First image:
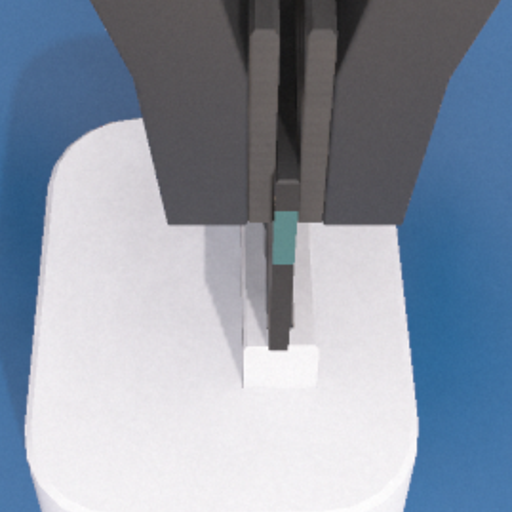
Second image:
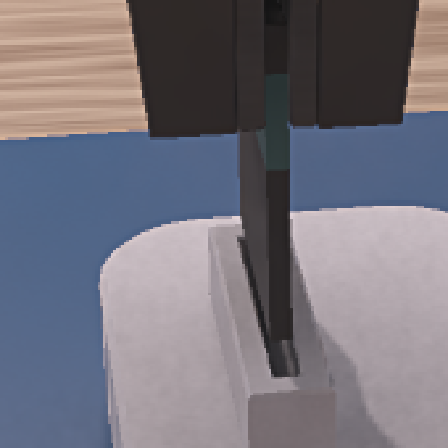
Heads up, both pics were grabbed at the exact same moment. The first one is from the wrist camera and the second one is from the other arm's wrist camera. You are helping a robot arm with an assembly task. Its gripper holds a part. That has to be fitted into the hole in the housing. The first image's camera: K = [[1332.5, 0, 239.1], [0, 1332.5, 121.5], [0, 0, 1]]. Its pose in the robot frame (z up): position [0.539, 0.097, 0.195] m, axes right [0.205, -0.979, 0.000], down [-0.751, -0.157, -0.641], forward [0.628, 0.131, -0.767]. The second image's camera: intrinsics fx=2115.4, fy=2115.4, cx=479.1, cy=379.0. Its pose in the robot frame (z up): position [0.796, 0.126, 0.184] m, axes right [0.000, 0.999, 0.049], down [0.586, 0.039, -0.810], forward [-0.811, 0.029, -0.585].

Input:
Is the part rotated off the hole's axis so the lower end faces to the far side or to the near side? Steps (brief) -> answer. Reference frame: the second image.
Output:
If it were straight, the part would be seen about 57° from end-on
It's seen about 59° from end-on
Its upper end leans 59 - 57 = 2° to the far side, so its lower end points to the near side
Answer: near side

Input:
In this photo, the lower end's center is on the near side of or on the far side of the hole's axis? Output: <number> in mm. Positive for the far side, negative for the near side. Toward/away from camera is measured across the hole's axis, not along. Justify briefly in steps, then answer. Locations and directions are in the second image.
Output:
The second image: lower end at [265, 276], hole at [268, 302]
The first image: lower end at [276, 256], hole at [276, 234]
Let g be the gap along the axis, d the offset away from the second image's camera, and s the offset to the right in the second image
s ≈ -0.3 mm
In the second image it looks 2.5 mm out along the axis: 0.83 g + 0.56 d = 2.5
In the first image it looks -2.4 mm out along the axis: 0.57 g - 0.82 d + 0.06 s = -2.4
Solving: g = 0.7 mm, d = 3.4 mm
Answer: 3.4

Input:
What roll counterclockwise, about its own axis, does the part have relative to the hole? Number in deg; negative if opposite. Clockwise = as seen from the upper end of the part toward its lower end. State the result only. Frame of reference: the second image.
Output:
-1
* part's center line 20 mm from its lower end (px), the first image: [281, 151]
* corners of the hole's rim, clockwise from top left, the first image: [262, 151], [284, 150], [292, 326], [268, 327]
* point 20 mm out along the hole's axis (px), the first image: [280, 122]
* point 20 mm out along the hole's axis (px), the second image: [266, 120]
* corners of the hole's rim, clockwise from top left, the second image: [238, 236], [264, 234], [301, 374], [273, 377]
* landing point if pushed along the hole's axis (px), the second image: [265, 282]
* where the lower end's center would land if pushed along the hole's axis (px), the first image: [276, 259]

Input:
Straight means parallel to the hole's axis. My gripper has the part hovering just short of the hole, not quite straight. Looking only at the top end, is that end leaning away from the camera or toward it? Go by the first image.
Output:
Toward the camera.

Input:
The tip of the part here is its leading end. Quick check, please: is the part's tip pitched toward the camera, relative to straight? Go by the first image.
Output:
No
